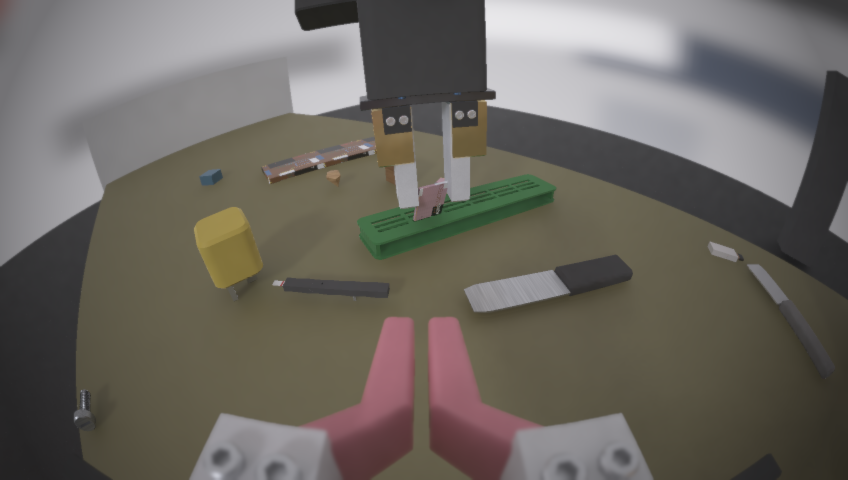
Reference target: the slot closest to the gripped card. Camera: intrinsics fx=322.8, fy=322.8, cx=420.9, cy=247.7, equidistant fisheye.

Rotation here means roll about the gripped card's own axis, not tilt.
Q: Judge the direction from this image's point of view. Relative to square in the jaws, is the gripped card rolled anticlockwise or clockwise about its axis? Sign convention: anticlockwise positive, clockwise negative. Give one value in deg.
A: 18

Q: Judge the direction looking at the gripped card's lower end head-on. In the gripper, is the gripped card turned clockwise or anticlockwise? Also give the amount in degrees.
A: clockwise, 18°
